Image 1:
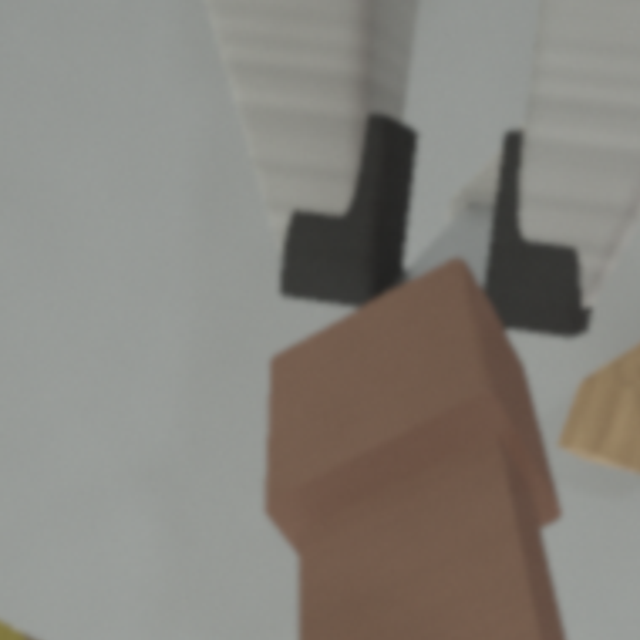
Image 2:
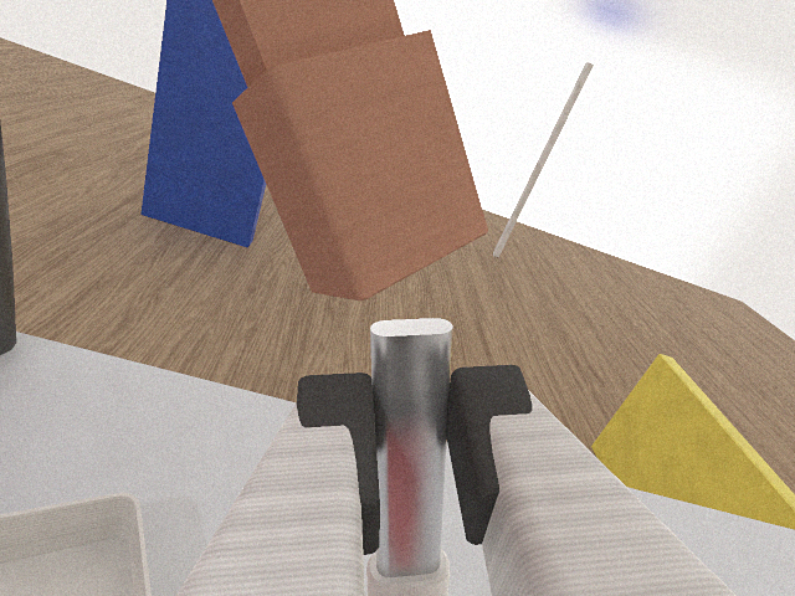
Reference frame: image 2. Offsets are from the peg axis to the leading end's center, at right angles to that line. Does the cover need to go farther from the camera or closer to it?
Farther from the camera, by 1.9 mm.
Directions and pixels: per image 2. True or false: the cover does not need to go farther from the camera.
False
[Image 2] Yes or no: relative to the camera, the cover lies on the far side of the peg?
No
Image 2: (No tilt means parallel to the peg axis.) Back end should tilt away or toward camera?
toward
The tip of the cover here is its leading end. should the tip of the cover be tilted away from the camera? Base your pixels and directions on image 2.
yes
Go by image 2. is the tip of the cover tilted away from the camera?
no
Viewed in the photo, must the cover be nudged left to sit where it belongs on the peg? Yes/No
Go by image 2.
No
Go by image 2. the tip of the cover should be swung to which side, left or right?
left
